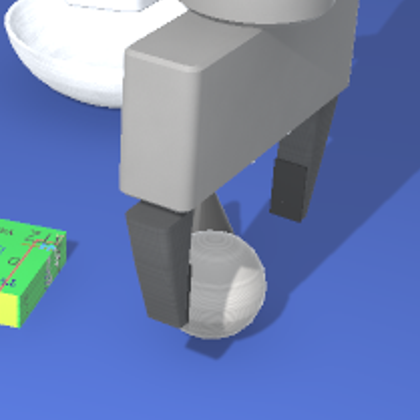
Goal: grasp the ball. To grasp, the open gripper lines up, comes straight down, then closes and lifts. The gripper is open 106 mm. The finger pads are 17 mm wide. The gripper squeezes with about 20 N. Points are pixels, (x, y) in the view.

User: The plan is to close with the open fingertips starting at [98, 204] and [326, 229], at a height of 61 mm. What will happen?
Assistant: The fingers miss it, and close on air.
